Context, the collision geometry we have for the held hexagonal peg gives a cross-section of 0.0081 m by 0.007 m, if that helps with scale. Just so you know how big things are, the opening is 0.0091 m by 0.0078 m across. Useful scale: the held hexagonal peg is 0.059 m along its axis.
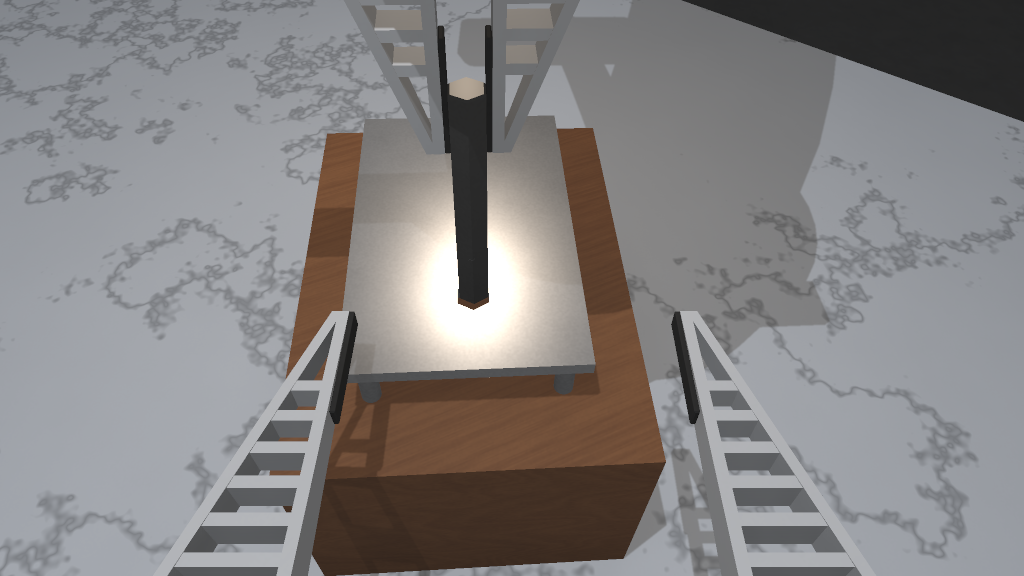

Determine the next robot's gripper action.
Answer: It's lined up and straight, so guide it straight in.
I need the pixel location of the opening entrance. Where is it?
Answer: (473, 295)
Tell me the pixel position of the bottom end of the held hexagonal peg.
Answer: (473, 292)
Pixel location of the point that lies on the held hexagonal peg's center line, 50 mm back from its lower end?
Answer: (468, 127)
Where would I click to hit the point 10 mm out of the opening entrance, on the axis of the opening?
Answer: (472, 269)
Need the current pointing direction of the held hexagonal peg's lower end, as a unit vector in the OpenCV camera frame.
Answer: [-0.02, 0.63, 0.77]
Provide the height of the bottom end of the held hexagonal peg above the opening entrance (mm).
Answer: 1.1 mm
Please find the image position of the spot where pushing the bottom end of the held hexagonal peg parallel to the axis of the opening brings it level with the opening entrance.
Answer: (473, 294)
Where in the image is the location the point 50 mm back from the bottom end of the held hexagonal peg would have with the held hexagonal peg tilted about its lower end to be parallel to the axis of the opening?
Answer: (468, 127)
